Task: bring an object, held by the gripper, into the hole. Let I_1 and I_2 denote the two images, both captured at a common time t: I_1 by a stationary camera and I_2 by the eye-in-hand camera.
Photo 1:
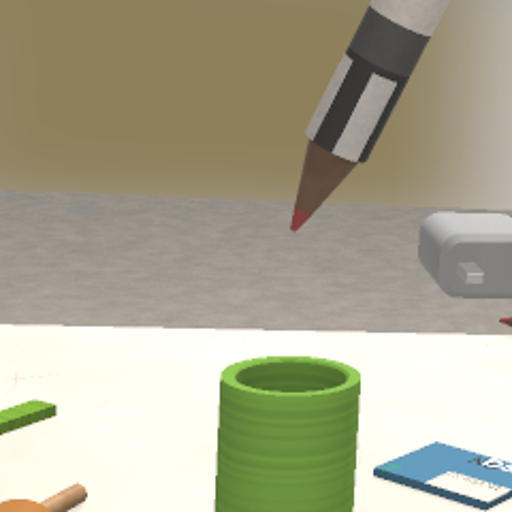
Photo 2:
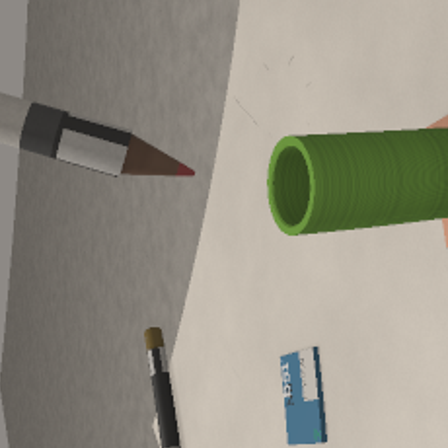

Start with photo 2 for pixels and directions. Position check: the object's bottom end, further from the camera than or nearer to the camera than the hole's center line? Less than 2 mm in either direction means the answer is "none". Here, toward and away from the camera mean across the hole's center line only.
nearer
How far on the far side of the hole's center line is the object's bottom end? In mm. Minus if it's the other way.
-2.9
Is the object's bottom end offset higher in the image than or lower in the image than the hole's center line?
higher
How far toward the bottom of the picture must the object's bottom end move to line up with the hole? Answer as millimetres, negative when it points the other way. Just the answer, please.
3.4
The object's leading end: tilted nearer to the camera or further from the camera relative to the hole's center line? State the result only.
nearer
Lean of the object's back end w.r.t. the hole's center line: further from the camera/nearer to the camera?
further
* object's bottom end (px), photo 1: [293, 230]
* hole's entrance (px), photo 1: [291, 374]
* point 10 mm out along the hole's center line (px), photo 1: [295, 308]
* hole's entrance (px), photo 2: [289, 185]
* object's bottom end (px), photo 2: [194, 173]
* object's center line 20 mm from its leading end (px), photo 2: [94, 145]
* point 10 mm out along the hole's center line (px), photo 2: [246, 188]
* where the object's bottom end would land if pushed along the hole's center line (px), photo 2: [295, 168]
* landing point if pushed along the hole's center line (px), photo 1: [285, 383]
